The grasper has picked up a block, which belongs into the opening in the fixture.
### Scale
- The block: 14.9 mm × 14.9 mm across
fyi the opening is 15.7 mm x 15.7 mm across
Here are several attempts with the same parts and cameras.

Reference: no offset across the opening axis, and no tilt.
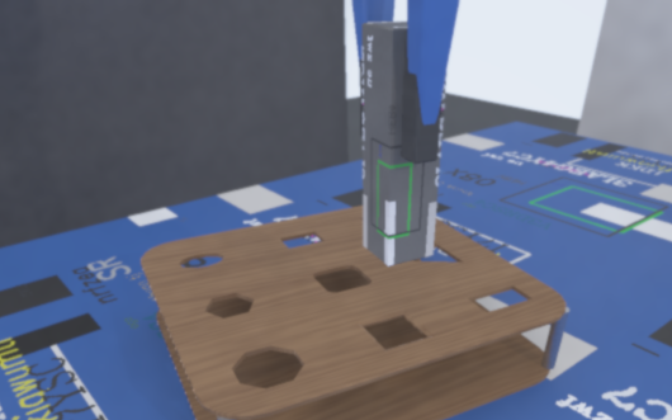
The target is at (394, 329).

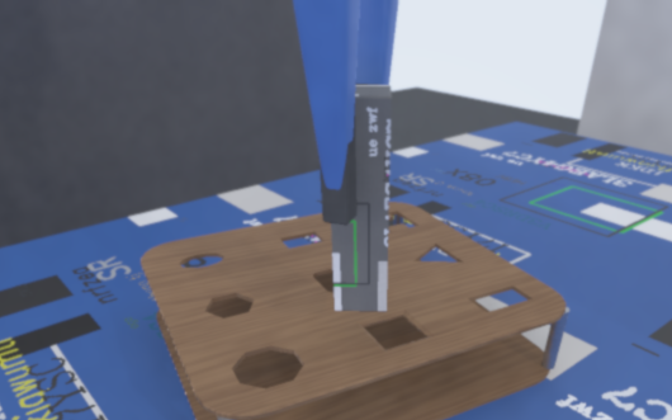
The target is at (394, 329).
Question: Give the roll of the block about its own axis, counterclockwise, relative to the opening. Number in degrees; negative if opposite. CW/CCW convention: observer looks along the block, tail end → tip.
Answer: -29

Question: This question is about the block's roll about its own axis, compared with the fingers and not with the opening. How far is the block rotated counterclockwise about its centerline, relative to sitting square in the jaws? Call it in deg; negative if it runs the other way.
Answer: +16
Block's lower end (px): (361, 299)

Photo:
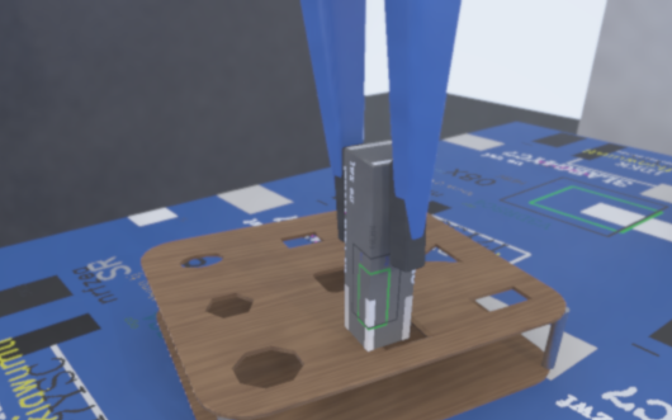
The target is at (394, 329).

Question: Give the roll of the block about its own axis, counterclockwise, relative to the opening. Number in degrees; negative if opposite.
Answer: +2

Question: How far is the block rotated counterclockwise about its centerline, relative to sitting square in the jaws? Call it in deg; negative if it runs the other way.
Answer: -7
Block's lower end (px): (376, 332)

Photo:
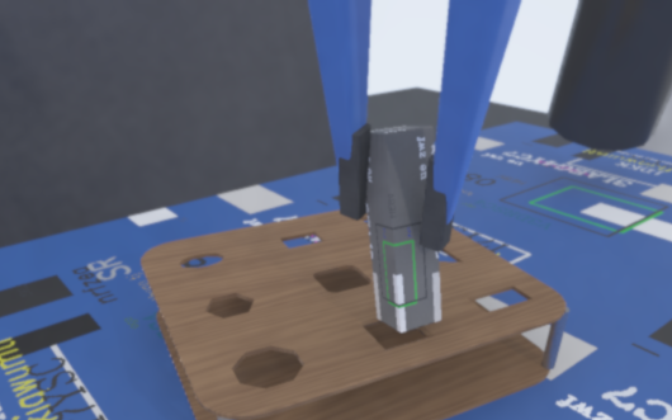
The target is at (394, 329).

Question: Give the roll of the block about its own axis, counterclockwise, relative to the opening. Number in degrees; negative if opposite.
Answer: +1

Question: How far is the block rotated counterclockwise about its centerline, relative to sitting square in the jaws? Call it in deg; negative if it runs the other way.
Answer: -32
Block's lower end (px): (408, 320)

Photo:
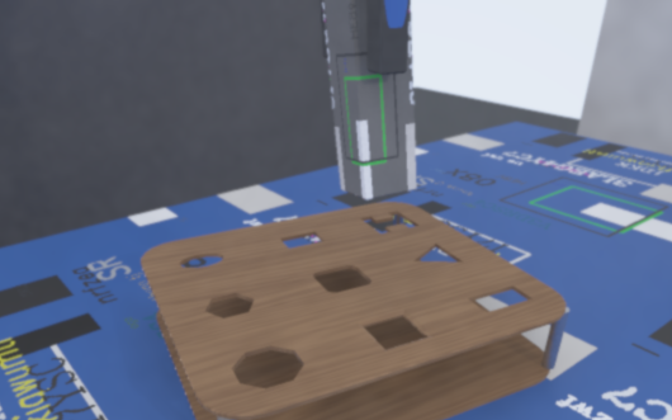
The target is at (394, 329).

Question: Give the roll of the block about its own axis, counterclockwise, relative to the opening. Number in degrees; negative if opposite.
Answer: 0

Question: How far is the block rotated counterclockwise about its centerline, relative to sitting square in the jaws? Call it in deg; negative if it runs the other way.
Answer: 0
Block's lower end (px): (378, 190)

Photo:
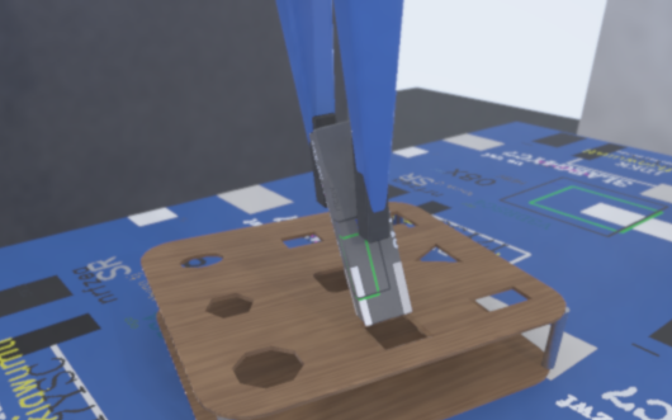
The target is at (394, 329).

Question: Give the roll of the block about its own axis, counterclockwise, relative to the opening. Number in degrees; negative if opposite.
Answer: -13

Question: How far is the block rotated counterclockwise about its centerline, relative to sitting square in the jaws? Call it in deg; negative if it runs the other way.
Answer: -12
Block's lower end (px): (383, 313)

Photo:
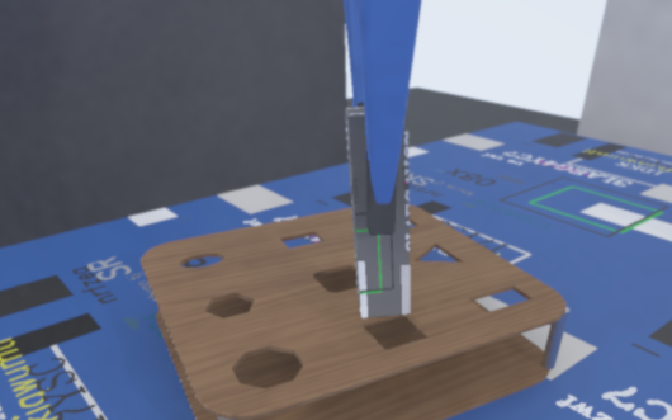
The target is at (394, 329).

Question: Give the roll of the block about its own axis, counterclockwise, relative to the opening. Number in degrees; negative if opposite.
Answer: -22

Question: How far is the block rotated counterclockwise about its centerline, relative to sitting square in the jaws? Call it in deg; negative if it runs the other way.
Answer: -2
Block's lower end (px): (383, 306)

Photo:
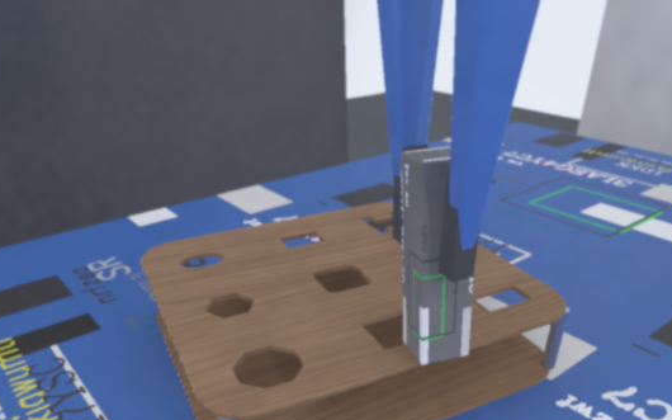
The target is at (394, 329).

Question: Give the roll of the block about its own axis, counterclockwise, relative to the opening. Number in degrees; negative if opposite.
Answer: -10

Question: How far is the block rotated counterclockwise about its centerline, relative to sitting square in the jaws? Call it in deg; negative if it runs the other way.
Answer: -10
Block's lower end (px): (435, 349)
